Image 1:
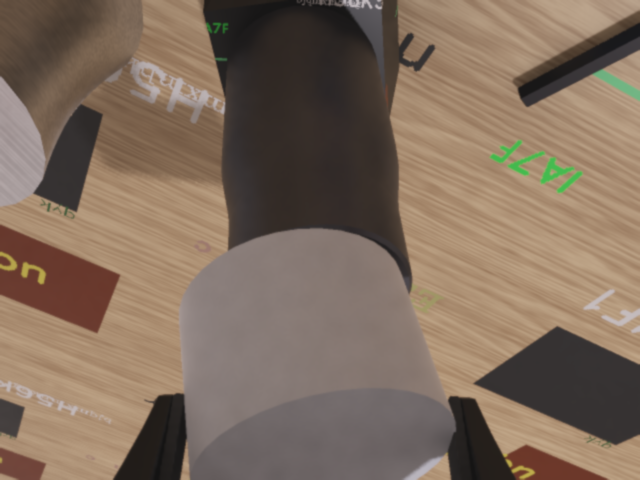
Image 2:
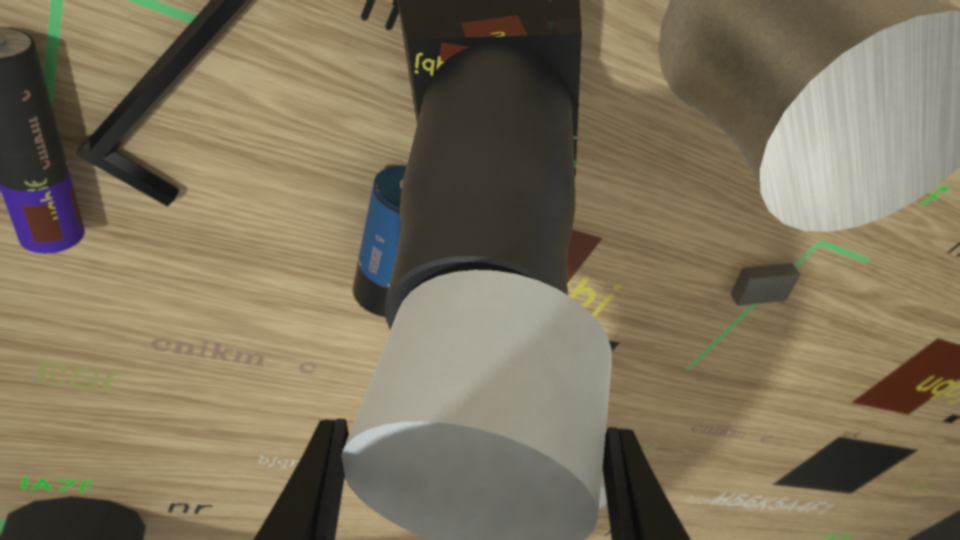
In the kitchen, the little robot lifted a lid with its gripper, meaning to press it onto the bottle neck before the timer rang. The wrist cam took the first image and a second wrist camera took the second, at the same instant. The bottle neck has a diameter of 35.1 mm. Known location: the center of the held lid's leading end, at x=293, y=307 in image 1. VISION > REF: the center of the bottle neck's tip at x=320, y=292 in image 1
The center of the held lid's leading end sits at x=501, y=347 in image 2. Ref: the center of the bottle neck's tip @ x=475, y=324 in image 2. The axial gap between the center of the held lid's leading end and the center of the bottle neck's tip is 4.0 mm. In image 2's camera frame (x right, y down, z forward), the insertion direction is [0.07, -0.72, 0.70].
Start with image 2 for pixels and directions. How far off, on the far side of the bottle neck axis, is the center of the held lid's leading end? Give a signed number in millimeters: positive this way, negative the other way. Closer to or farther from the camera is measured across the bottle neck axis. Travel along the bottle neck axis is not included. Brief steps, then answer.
Image 2: leading end at x=501, y=347, bottle neck at x=475, y=324
Image 1: leading end at x=293, y=307, bottle neck at x=320, y=292
Let g be the gap along the axis, d the offset away from image 2's camera, and s the offset to the right in image 2
s ≈ 5.2 mm
In image 2 it looks 3.9 mm out along the axis: 0.77 g + 0.63 d - 0.02 s = 3.9
In image 1 it looks 2.1 mm out along the axis: 0.78 g - 0.63 d - 0.03 s = 2.1
Solving: g = 4.0 mm, d = 1.4 mm
So: 1.4

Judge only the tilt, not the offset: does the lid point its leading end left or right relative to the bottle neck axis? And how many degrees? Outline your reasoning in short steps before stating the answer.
Leading end at x=501, y=347
30 mm back along its center line: x=465, y=495
If it were straight, that would be at x=491, y=500
The difference has a component of 25.5 px left
At about 6.4 px/mm, that's 25.5 / 6.4 = 4.0 mm
Its rear end leans asin(4.0 / 30) = 8° that way, so its leading end points right
So: 8° right
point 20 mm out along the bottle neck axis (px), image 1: x=327, y=385
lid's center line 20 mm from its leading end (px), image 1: x=313, y=403
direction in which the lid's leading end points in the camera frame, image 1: [-0.19, -0.72, 0.67]
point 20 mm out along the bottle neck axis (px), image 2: x=466, y=415
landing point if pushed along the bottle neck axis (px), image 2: x=502, y=330
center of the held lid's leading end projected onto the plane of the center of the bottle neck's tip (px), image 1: x=292, y=289

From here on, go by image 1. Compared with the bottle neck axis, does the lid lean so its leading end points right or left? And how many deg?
8° left

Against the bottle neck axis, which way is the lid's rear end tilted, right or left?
right

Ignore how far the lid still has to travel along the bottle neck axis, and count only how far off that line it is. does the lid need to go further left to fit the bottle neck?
no
